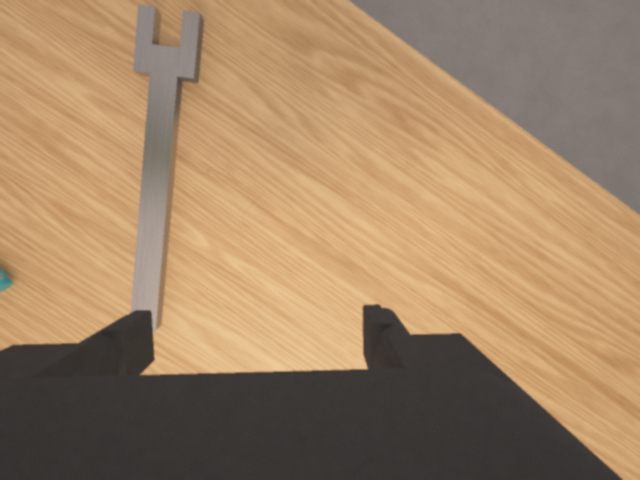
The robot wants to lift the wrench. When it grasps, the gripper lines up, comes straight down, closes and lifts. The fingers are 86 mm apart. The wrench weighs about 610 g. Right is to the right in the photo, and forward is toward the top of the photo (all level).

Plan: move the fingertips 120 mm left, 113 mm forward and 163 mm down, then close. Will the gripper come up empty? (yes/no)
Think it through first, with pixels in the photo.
Open fingertips: (80, 129) and (189, 126)
Their height above the table: 6 mm
Way in: clear.
The fingers overlap it by 6 mm from their tips.
Width at the pads: 21 mm
Once gripped, the pads press on it head-on.
Weight: about 610 g
Center of mass: (159, 162), 28 mm horizontally from the middle of where it's gripped
The pads can hold that.
Answer: no

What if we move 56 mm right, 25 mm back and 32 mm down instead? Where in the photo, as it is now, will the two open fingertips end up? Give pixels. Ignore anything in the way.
(294, 362) and (465, 358)

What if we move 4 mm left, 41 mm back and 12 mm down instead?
(160, 415) and (350, 410)

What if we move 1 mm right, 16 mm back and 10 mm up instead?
(148, 384) and (367, 378)

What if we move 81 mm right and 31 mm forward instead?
(351, 259) and (562, 254)
